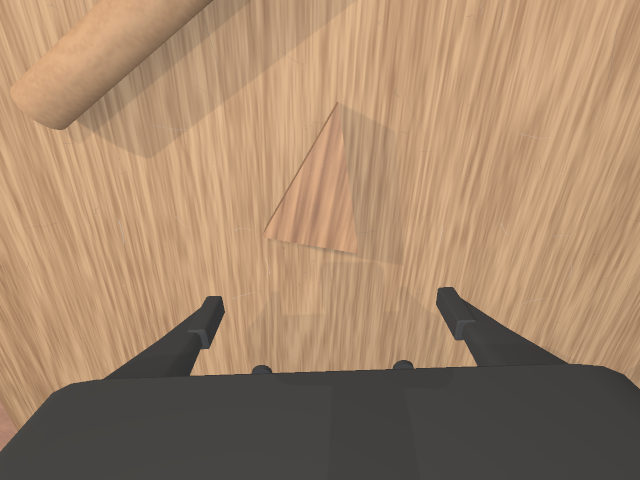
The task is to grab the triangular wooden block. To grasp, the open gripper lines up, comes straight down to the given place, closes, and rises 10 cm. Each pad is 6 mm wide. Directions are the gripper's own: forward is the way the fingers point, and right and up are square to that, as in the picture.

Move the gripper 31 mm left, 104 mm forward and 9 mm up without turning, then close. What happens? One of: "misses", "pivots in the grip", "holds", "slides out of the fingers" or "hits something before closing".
hits something before closing

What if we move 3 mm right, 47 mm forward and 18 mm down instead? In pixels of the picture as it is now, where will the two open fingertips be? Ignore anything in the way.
(256, 280) and (410, 274)

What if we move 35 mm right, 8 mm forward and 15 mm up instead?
(307, 258) and (521, 249)

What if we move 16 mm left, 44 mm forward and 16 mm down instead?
(220, 281) and (377, 275)

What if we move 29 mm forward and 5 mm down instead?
(241, 278) and (416, 271)

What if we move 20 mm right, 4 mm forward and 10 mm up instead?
(271, 277) and (486, 268)

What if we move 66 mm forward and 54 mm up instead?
(240, 142) and (405, 134)

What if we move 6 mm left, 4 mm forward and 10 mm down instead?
(217, 318) and (418, 310)

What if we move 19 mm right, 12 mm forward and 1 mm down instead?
(274, 288) and (471, 280)
